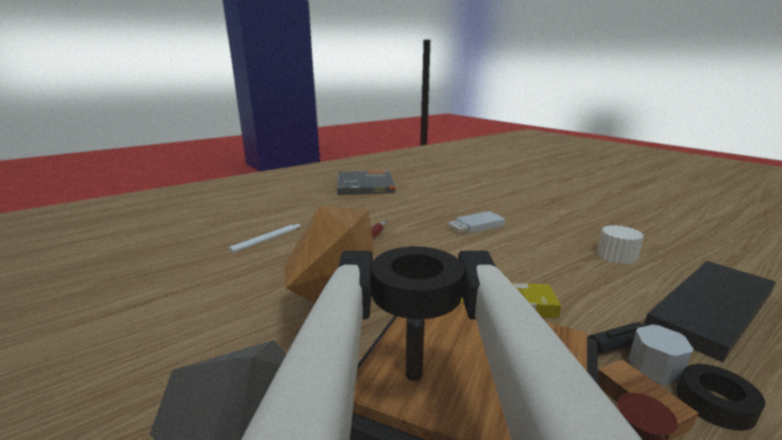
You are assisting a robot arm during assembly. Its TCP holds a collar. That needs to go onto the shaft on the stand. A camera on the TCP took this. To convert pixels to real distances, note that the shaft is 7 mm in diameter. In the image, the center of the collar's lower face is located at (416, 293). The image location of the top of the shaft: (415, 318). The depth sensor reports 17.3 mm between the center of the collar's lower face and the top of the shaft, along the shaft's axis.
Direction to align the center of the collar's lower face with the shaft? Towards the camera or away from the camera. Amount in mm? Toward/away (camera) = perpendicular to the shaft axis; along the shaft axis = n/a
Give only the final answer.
away, 10.3 mm

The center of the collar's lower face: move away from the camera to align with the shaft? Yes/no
yes

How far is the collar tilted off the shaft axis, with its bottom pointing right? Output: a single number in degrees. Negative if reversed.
0
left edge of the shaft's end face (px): (408, 318)
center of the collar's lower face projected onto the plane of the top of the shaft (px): (415, 336)
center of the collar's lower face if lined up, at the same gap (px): (416, 278)
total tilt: 0°
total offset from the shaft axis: 10.3 mm
